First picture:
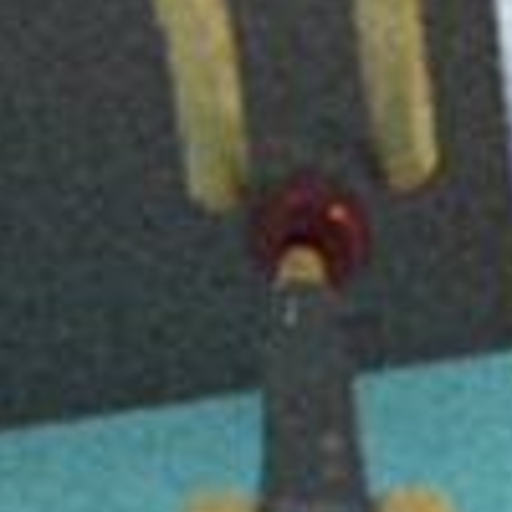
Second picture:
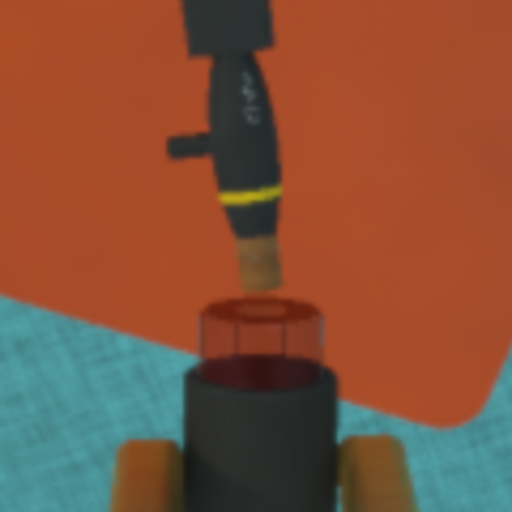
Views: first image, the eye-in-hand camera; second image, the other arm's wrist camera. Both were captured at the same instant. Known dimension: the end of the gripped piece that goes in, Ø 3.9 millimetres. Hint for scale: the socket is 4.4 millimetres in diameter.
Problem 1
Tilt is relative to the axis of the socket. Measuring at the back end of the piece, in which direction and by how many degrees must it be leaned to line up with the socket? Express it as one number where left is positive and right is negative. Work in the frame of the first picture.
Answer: +8°

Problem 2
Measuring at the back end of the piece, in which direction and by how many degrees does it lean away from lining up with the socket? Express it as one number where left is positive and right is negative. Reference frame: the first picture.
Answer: -8°

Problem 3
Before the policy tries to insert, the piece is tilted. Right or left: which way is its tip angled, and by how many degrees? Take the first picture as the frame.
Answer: Left, 8 degrees

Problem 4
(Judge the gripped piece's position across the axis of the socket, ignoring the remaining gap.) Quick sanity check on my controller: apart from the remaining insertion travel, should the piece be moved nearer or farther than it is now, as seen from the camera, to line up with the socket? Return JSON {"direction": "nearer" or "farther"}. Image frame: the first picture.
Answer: {"direction": "nearer"}

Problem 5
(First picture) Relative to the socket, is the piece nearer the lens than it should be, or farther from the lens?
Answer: Farther

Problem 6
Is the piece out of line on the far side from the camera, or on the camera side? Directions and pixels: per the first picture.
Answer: On the far side from the camera, 1.0 mm.
